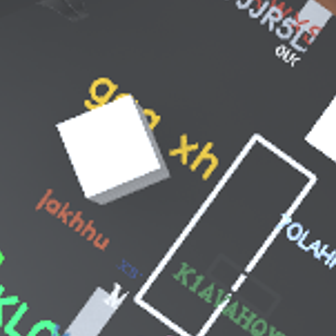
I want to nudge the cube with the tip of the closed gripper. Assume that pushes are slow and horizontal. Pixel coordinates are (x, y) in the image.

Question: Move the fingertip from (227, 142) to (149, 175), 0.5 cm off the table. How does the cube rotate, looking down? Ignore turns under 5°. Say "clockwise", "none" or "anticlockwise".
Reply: clockwise
